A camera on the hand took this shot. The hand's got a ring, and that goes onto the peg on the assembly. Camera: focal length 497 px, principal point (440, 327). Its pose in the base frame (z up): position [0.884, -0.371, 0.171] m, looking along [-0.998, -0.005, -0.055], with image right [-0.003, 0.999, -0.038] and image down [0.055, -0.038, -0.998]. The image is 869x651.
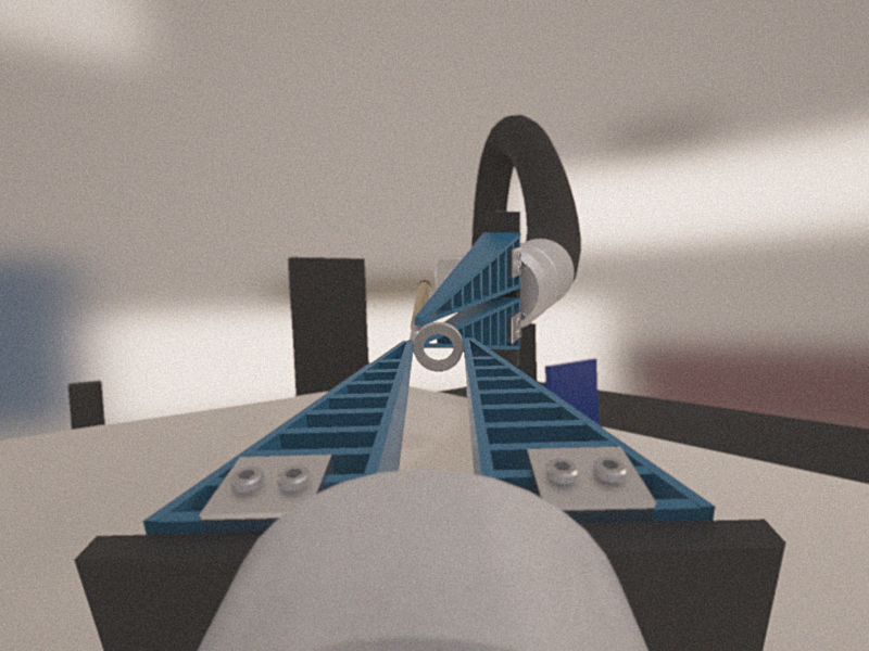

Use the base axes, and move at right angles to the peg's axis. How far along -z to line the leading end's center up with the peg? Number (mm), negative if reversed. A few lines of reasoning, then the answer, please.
Move right ≈ -9.0 mm, along [-0.02, 0.99, -0.11]
Move to the far side ≈ 7.5 mm, along [-0.21, -0.12, -0.97]
z: -9.0 × -0.11 + 7.5 × -0.97 = -6.3 mm
Answer: 6.3

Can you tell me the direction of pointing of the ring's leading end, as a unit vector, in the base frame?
[-0.98, 0.03, 0.20]

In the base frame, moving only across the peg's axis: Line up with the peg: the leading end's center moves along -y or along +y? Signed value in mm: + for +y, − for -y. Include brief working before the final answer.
Move right ≈ -9.0 mm, along [-0.02, 0.99, -0.11]
Move to the far side ≈ 7.5 mm, along [-0.21, -0.12, -0.97]
y: -9.0 × 0.99 + 7.5 × -0.12 = -9.8 mm
Answer: -9.8

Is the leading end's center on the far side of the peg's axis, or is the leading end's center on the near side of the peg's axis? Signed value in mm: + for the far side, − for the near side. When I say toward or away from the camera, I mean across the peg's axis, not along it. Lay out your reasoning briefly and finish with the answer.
Leading end at (438, 345), peg at (416, 339)
Gap along the axis ≈ 30.0 mm
Pushed straight on, it lands at (438, 324)
Its miss has a component of 16.5 px to the near side
Scale that way ≈ 2.19 px/mm
Offset = 16.5 / 2.19 = 7.5 mm
Answer: -7.5

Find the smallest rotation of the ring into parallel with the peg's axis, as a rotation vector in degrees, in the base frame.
[0, 1, 2]

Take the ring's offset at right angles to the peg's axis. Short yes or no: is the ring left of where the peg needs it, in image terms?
No

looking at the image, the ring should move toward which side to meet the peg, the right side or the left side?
the left side

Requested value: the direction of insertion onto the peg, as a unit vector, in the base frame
[-0.98, 0.00, 0.21]
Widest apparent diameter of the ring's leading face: 49 px
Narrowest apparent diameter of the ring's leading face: 47 px
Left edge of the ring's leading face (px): (414, 343)
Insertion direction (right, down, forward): [-0.01, -0.26, 0.96]
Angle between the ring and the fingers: 3°
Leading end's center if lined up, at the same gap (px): (413, 362)
